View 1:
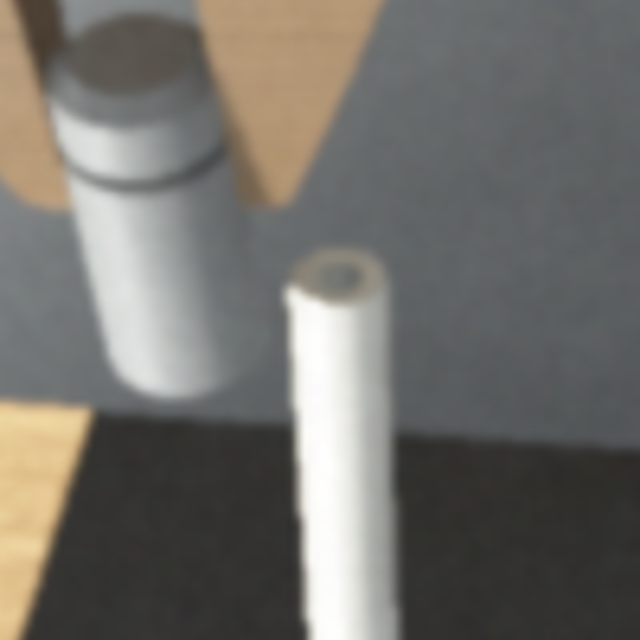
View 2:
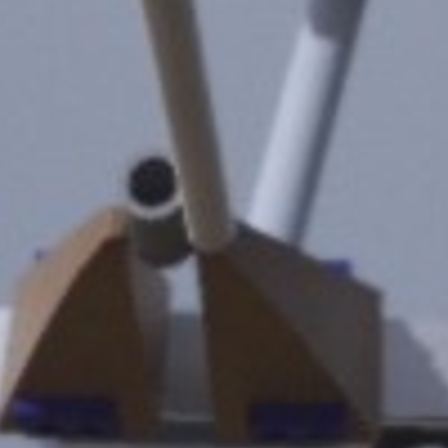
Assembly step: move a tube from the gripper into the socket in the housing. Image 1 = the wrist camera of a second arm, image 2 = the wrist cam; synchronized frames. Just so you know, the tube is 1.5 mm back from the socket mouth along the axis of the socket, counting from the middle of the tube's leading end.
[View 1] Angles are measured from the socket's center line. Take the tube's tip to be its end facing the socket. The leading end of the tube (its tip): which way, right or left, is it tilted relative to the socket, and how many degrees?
Right, 4°
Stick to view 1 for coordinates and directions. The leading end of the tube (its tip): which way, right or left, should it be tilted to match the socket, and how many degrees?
Left, 4°
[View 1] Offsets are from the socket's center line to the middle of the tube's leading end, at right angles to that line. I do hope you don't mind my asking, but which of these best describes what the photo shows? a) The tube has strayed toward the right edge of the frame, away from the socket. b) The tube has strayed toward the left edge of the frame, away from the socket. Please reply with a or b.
a
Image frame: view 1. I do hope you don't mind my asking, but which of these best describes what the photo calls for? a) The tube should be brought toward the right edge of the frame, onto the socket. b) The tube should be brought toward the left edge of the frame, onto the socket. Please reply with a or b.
b
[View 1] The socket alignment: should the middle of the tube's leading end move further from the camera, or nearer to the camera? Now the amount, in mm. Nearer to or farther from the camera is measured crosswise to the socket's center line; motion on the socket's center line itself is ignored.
nearer, 4.7 mm
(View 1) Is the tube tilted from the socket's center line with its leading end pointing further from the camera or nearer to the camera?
further
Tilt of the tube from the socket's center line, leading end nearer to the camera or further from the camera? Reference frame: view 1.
further
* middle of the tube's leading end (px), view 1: [338, 277]
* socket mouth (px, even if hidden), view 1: [189, 337]
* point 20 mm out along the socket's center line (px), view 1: [228, 529]
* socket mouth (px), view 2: [153, 182]
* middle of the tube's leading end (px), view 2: [211, 230]
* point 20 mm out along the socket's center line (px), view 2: [139, 127]
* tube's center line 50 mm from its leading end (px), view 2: [172, 30]
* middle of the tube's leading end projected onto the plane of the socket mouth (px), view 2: [212, 233]
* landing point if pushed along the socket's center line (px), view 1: [336, 261]
